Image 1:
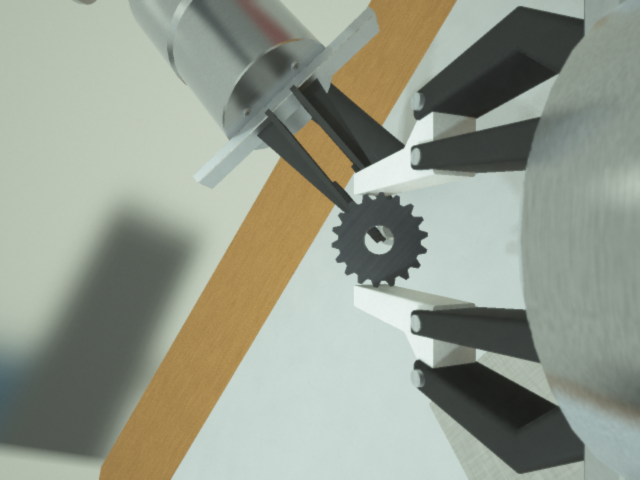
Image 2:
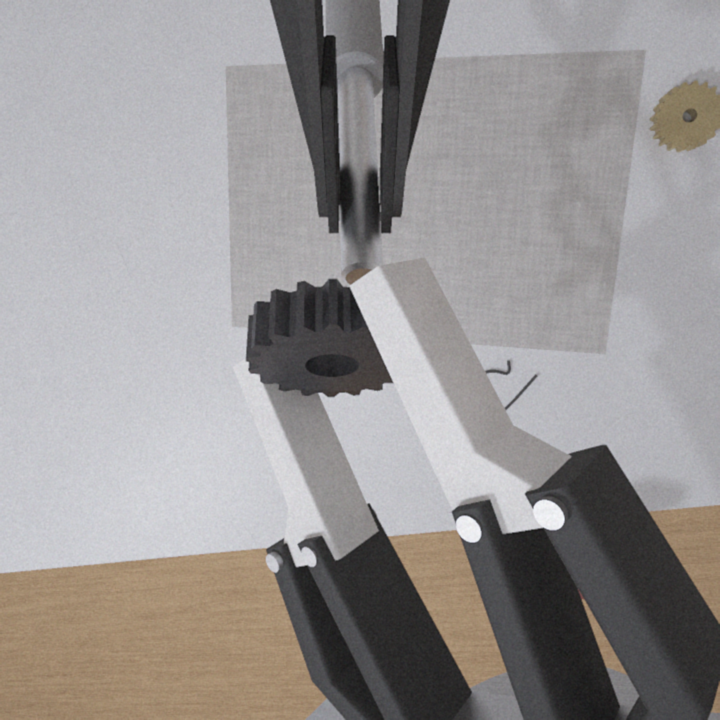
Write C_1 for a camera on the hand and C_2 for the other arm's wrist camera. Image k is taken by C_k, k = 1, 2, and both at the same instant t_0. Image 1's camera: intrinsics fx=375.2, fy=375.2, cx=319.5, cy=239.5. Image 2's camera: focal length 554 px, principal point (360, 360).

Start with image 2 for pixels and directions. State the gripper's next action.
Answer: Move the held gear 7.0 mm to the right. Then slide it straight on.

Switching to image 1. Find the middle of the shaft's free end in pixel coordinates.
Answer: (391, 228)

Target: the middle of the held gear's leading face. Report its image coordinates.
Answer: (379, 240)

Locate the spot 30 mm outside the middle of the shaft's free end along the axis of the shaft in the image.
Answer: (393, 225)

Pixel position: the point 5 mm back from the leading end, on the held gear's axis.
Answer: (378, 240)

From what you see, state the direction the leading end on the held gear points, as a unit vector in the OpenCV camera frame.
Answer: [0.17, 0.00, 0.98]

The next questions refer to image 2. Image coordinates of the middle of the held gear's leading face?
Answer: (331, 324)

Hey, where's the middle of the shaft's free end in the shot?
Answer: (362, 278)

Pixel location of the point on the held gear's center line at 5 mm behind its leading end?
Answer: (331, 345)

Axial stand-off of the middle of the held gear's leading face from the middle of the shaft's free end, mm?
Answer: 11.3 mm

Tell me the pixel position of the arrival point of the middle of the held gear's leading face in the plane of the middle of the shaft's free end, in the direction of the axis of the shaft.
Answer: (331, 280)

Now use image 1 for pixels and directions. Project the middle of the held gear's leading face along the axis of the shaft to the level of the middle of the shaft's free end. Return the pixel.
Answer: (379, 240)

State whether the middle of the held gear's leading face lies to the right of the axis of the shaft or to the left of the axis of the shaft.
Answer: Left
